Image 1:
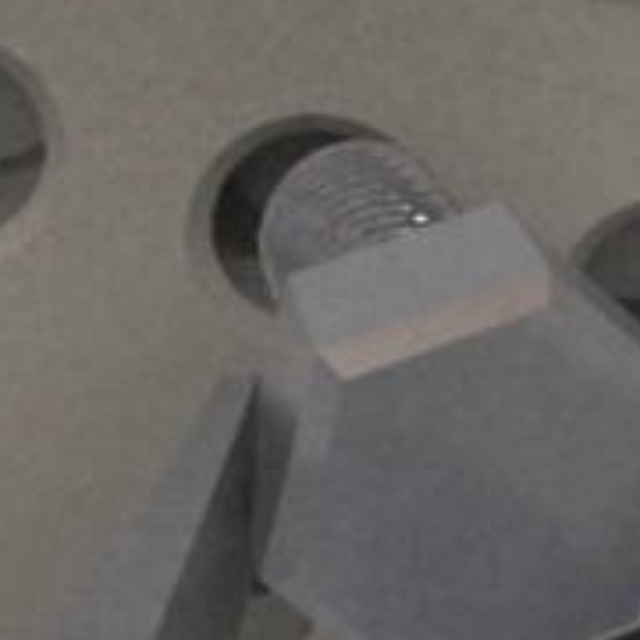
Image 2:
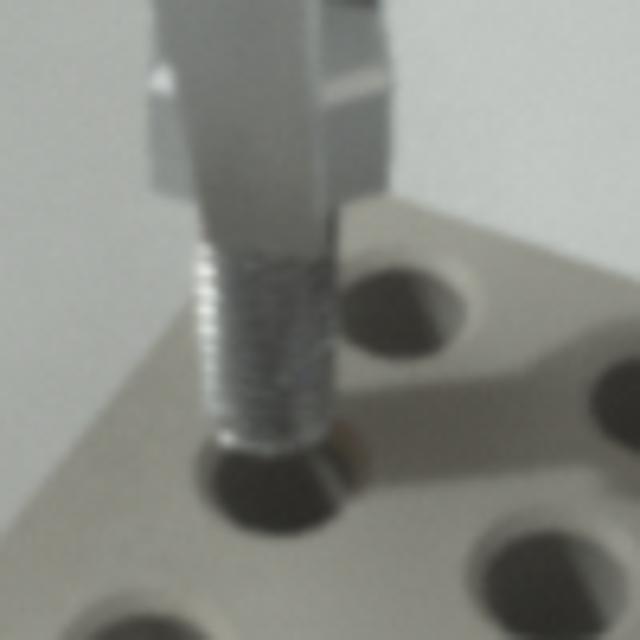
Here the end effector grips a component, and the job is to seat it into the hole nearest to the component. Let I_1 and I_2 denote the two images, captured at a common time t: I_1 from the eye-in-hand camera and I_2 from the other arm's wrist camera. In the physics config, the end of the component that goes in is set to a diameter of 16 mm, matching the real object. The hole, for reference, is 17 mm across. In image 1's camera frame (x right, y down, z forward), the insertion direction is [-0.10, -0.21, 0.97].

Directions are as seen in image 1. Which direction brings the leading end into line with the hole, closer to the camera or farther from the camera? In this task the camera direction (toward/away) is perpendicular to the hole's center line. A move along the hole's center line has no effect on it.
Farther
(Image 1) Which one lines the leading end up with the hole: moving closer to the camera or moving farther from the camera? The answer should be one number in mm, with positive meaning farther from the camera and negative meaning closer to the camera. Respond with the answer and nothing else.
2.5
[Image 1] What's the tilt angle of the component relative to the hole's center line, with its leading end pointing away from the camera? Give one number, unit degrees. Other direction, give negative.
1
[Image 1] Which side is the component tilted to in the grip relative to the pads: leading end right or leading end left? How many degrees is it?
Left, 16°
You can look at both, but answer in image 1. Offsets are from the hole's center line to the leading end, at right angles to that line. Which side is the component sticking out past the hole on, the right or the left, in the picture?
right
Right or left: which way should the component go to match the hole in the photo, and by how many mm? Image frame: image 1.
Left, 3.5 mm
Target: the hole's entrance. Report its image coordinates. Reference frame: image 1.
(313, 235)
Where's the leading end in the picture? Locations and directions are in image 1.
(356, 230)
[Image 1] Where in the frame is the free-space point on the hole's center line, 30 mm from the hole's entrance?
(303, 384)
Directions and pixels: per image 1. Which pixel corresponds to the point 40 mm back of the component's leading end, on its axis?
(462, 438)
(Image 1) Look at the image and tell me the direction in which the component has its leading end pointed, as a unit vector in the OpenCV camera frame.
[-0.27, -0.20, 0.94]
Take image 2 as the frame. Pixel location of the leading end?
(269, 413)
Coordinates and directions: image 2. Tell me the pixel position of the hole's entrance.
(282, 470)
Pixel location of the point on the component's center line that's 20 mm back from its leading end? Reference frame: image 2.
(269, 272)
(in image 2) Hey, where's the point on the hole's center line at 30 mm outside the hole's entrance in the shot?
(272, 288)
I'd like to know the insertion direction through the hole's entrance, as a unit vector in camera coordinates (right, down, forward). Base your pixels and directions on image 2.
[-0.02, 0.72, 0.69]
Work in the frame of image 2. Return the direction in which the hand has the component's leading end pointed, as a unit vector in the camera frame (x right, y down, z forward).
[-0.05, 0.83, 0.56]
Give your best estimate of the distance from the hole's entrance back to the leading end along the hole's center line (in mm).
5.5 mm
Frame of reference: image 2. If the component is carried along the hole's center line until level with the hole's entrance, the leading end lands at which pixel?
(271, 444)
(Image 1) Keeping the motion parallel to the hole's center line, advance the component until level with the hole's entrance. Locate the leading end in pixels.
(356, 207)
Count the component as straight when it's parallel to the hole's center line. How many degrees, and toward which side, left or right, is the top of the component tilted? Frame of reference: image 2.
3 degrees, right
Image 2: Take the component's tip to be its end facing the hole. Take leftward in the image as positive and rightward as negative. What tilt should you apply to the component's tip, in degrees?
-3°
